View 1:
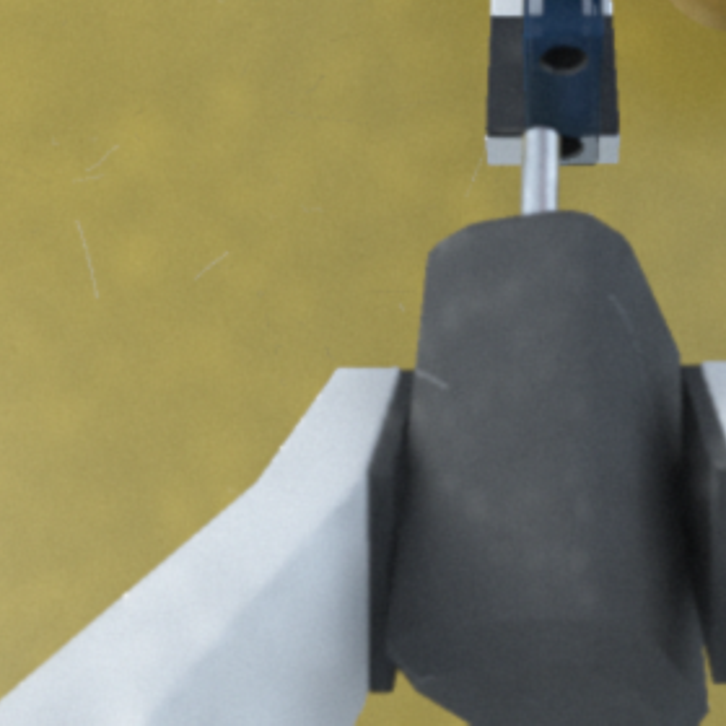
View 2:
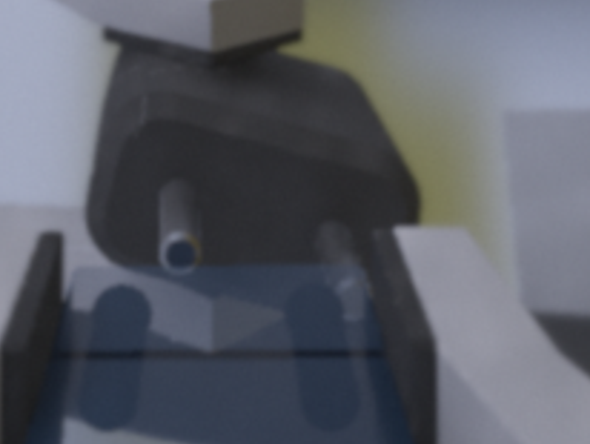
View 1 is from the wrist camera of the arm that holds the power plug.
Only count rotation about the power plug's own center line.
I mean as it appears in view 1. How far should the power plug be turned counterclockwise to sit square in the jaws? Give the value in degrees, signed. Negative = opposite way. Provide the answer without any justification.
-16

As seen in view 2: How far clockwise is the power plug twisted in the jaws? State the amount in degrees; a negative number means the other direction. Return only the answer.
16

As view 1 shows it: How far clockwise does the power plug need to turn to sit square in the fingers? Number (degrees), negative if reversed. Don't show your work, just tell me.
16
